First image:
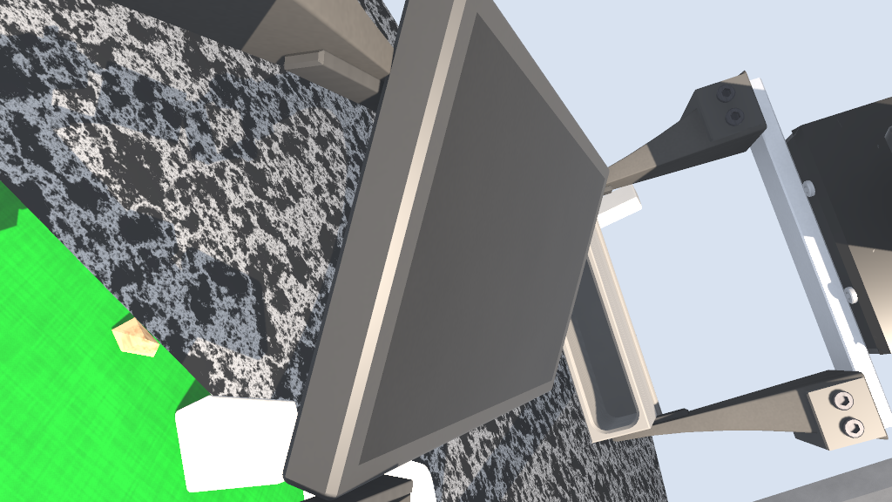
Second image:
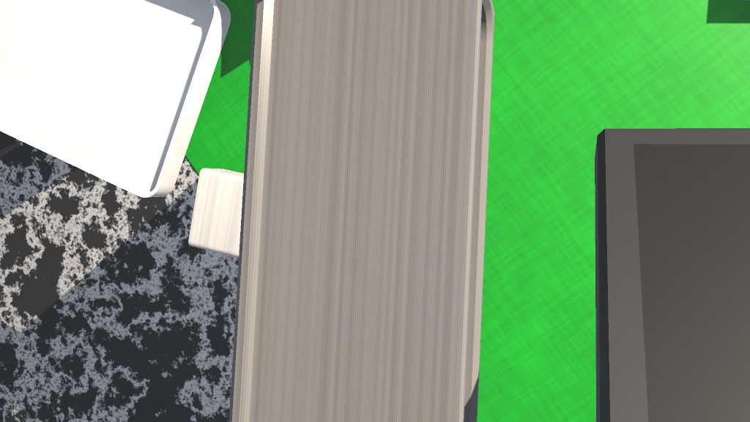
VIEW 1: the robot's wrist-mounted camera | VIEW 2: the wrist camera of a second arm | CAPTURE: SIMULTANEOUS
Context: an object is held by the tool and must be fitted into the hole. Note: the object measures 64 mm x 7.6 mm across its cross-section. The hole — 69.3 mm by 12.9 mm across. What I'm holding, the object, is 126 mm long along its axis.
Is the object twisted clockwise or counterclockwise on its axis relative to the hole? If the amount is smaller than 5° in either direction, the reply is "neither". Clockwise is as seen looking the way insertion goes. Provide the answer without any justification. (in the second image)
Clockwise

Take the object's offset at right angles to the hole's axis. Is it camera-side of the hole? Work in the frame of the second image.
Yes.

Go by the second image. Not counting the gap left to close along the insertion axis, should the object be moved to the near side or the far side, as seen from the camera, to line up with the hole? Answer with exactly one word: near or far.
far

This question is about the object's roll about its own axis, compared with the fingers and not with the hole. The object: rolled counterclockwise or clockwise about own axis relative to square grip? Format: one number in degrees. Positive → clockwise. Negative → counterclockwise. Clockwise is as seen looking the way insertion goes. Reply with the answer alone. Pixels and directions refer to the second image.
12.4

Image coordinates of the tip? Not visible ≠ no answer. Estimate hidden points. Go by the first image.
(568, 277)

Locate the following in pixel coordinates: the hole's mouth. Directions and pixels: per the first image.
(581, 313)

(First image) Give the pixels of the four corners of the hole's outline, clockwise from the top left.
(526, 211), (566, 197), (639, 422), (596, 433)

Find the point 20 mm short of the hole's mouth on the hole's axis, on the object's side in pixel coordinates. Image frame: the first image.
(569, 313)

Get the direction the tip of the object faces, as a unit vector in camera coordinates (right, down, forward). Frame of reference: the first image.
[0.34, 0.08, 0.94]

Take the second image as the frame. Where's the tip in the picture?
(597, 325)

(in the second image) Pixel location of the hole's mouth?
(478, 242)

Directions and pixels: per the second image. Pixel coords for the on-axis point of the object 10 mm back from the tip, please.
(681, 332)

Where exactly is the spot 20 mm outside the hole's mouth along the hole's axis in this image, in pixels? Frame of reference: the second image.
(629, 250)

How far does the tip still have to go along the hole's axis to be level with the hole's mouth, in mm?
16.1 mm

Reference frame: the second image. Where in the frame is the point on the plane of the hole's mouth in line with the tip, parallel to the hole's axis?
(473, 314)

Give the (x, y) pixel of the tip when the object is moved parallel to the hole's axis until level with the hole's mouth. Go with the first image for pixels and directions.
(577, 279)
